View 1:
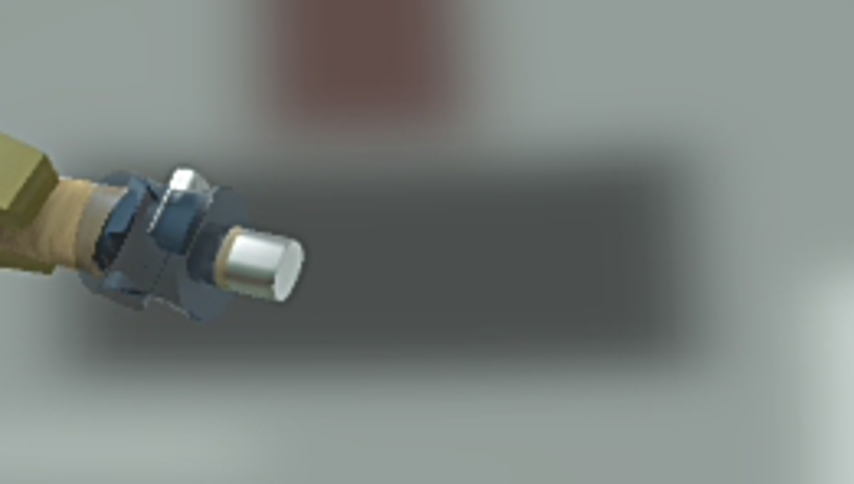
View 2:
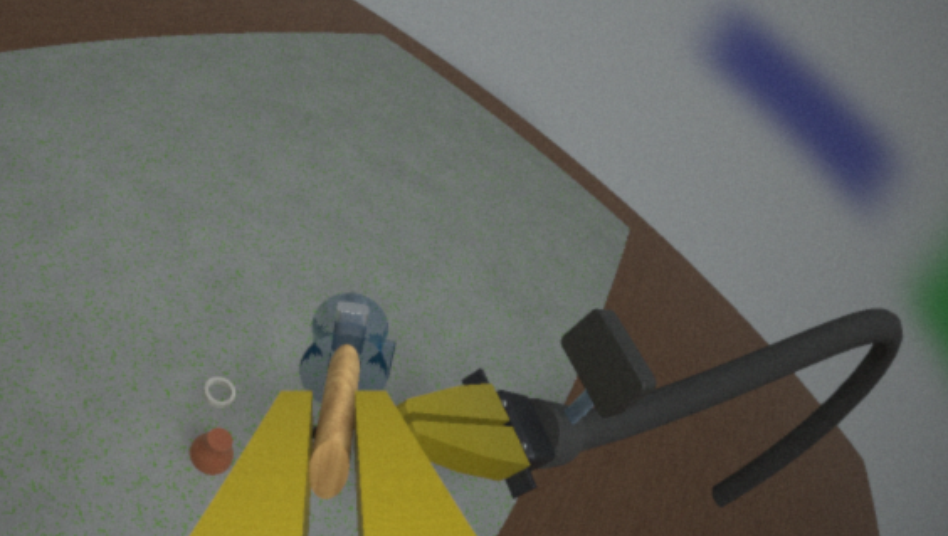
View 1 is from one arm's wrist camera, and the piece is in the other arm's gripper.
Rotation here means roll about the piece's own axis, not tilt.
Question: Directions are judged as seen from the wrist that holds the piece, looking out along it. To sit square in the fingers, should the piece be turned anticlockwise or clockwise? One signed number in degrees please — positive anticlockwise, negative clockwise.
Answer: 7
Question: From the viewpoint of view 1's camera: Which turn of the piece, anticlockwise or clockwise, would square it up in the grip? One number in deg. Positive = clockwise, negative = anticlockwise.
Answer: 7
